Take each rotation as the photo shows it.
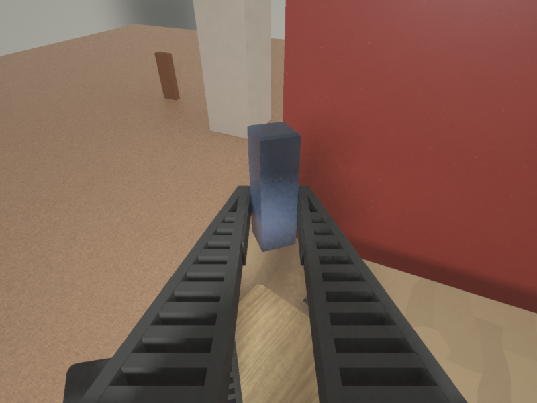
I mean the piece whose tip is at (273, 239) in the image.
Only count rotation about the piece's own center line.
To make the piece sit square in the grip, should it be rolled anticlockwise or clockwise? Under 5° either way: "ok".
clockwise
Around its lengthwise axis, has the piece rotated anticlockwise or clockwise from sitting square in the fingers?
anticlockwise
